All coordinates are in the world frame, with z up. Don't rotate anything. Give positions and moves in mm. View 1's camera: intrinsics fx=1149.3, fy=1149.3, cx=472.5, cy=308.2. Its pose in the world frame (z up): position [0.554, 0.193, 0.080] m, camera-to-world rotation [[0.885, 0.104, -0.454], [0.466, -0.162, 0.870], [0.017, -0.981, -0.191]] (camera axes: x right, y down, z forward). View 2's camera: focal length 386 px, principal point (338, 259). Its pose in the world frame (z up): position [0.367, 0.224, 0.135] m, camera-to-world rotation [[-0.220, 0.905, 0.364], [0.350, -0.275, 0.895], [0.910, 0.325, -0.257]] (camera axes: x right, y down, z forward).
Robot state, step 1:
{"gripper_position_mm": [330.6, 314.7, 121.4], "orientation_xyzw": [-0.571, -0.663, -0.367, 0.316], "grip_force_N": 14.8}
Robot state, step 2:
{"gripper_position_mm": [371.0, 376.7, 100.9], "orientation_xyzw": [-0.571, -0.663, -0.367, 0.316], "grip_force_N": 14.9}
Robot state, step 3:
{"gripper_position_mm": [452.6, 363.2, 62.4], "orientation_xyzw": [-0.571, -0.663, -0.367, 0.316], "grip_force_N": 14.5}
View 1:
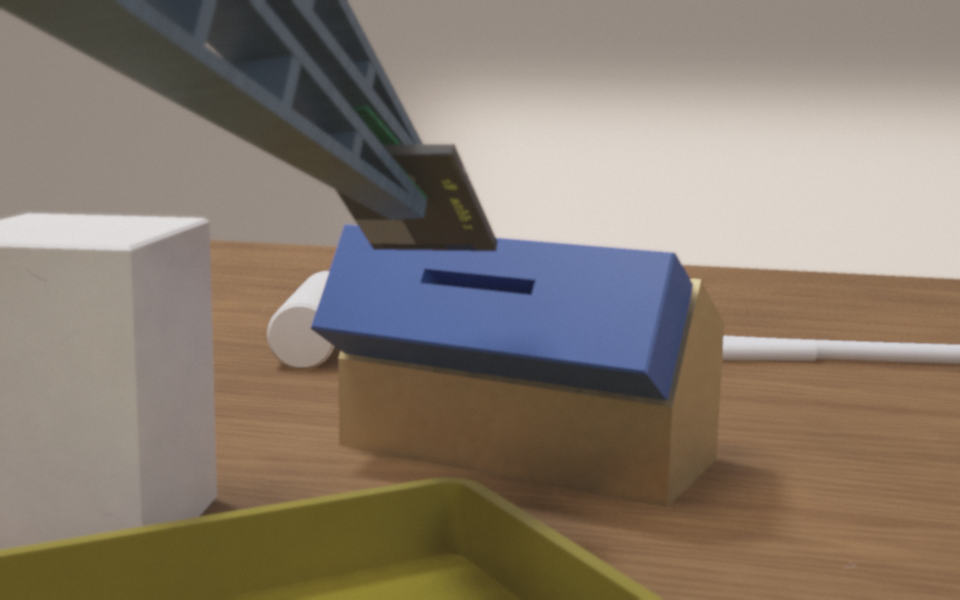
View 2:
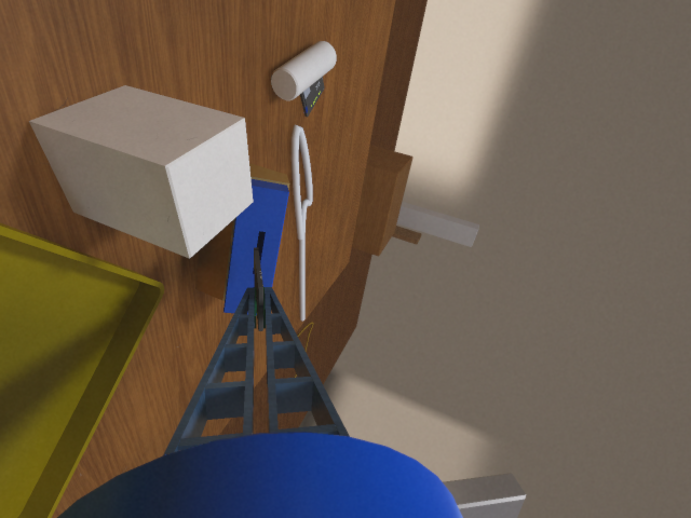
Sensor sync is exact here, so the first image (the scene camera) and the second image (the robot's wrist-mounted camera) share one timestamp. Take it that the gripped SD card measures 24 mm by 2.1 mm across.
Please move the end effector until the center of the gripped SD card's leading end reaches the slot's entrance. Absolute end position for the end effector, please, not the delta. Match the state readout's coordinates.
[452.6, 380.2, 53.3]
